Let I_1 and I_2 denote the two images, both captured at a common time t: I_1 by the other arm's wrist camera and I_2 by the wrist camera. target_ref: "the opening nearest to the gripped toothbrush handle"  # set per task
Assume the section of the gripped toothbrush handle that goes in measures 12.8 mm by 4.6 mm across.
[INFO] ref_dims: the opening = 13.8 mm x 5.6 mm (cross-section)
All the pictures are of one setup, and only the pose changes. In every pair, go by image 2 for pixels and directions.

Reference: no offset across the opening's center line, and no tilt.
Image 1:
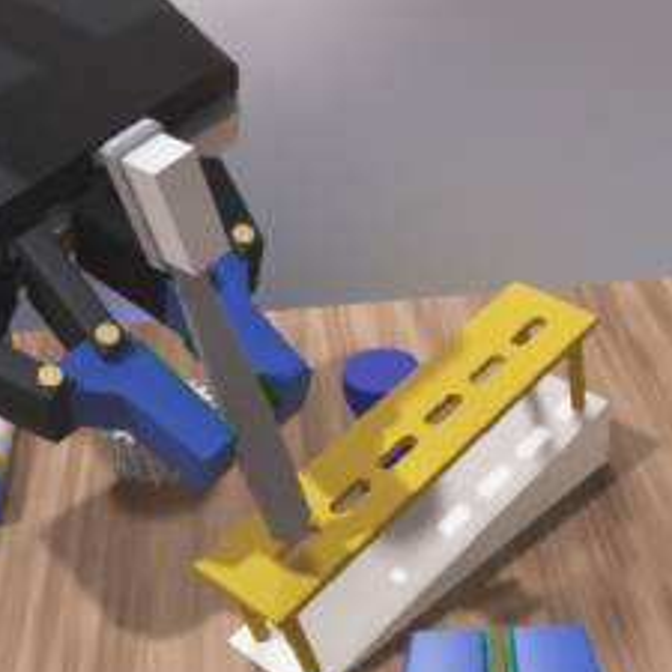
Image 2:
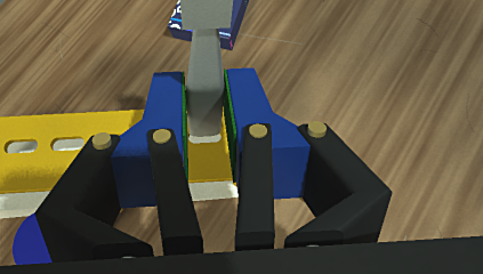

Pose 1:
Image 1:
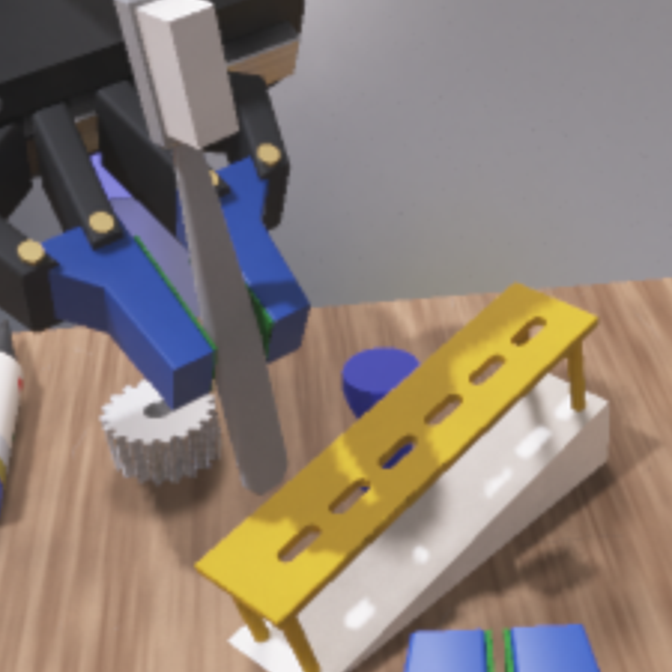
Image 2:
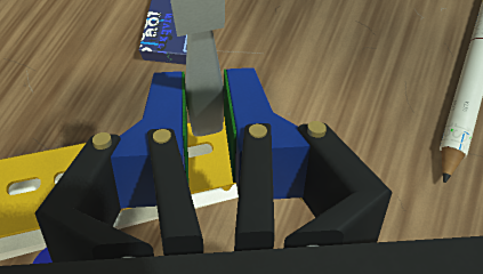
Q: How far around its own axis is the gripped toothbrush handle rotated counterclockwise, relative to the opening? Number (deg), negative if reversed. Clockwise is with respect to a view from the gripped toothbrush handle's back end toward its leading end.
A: -2
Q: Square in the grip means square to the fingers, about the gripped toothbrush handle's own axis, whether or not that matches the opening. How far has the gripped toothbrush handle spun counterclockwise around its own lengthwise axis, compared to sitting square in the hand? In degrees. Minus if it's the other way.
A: 8
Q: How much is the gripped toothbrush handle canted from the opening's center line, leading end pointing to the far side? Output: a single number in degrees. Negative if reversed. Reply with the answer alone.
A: 5
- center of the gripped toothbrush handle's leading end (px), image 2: (207, 131)
